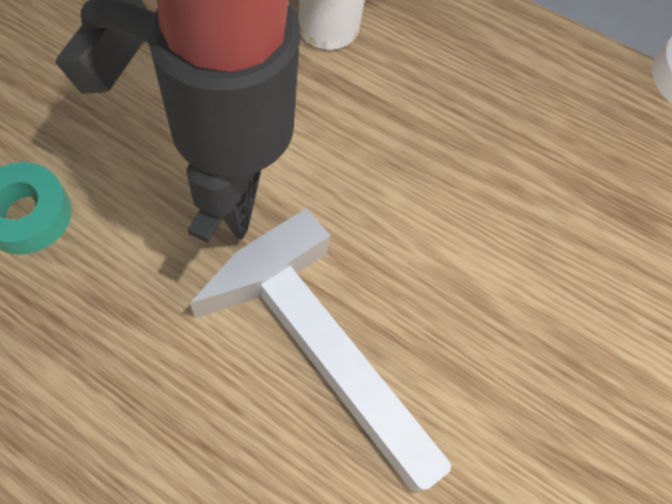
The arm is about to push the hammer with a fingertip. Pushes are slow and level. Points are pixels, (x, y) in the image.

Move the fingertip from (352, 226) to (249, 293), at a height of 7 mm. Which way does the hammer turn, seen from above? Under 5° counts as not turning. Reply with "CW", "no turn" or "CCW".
no turn

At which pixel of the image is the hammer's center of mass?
(275, 272)
